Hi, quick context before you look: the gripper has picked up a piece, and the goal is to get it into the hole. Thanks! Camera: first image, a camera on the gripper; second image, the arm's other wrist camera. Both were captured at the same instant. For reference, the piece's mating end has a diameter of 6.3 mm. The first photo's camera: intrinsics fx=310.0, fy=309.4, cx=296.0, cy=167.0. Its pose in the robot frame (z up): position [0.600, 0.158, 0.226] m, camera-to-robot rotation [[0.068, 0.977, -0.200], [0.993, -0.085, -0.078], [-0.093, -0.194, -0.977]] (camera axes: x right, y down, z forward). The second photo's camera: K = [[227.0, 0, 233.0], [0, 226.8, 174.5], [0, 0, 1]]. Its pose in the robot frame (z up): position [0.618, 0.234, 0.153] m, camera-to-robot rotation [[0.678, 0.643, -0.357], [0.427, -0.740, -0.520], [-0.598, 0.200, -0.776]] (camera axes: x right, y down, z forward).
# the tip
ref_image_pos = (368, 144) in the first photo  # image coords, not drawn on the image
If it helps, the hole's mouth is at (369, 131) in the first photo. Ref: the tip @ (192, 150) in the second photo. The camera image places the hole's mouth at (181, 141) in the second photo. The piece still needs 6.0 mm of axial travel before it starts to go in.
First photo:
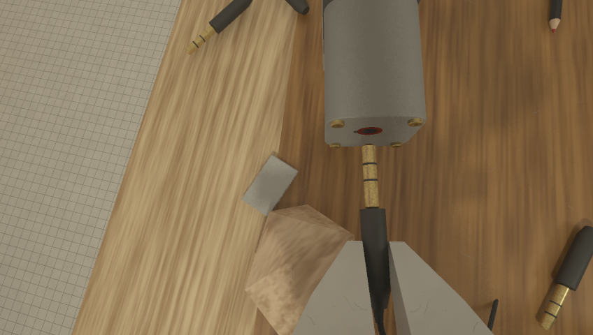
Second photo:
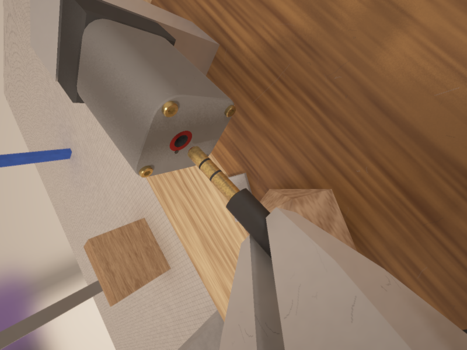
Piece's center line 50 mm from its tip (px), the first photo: (375, 255)
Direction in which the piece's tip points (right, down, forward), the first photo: [-0.01, -0.98, 0.19]
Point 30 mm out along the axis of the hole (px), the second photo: (223, 189)
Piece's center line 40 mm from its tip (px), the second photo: (253, 216)
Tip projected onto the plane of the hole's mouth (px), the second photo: (184, 141)
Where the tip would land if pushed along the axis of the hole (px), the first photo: (368, 132)
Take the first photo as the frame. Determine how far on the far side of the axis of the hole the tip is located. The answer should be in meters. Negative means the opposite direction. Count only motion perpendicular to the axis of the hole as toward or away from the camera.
+0.002
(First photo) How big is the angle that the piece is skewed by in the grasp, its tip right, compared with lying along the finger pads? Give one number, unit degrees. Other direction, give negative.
-2
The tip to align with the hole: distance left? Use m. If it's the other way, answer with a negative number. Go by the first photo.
-0.001
